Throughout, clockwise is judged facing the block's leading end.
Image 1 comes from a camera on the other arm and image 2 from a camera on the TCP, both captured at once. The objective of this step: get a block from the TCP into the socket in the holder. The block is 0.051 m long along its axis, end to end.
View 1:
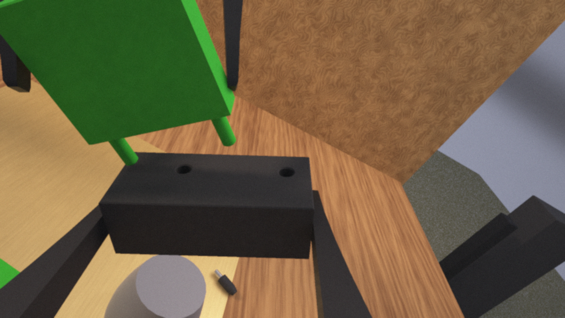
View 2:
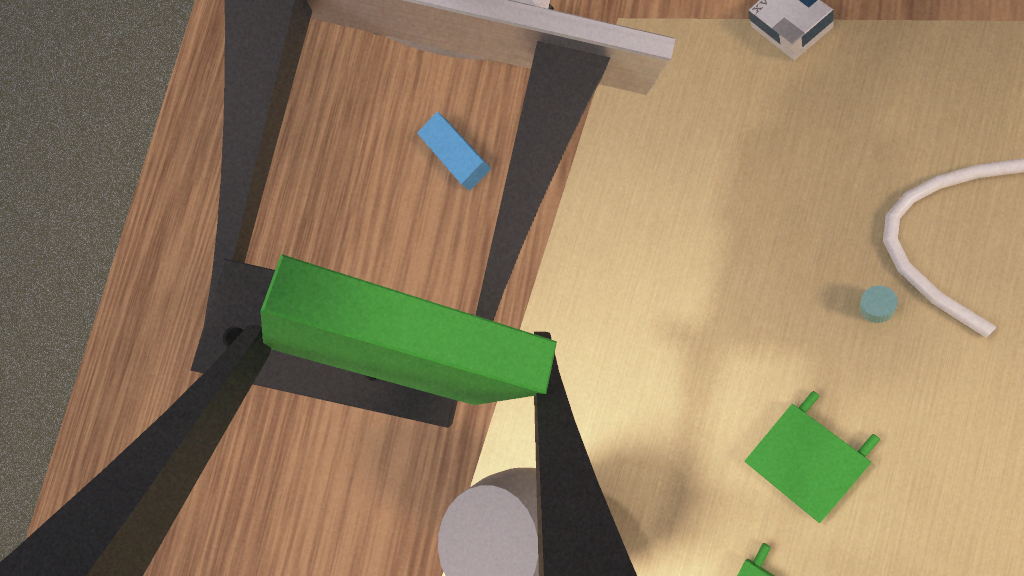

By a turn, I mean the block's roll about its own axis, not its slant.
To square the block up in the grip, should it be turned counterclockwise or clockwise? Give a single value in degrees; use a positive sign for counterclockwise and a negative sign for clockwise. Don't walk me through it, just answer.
-12

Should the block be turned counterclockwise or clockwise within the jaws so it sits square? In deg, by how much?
Clockwise, 12°
